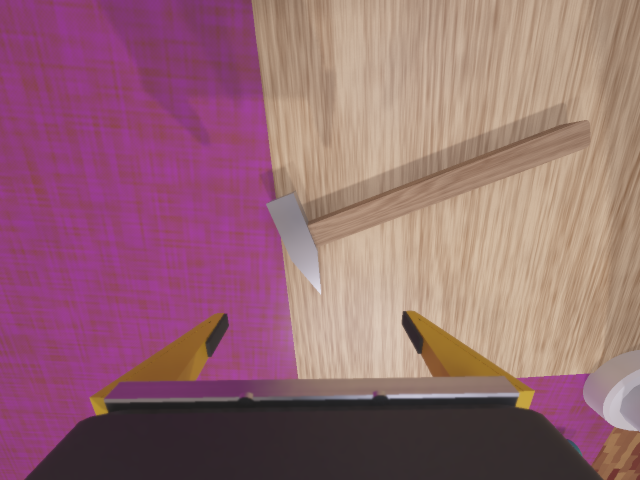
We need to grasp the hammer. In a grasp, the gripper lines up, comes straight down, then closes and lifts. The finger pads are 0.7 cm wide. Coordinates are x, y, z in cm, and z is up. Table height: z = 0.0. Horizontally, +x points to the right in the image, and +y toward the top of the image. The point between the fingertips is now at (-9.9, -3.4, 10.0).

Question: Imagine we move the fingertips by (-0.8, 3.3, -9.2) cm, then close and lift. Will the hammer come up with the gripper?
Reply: No.

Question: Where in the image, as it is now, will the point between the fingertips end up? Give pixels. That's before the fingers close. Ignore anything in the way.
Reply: (306, 213)

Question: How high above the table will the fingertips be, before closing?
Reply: 0.8 cm
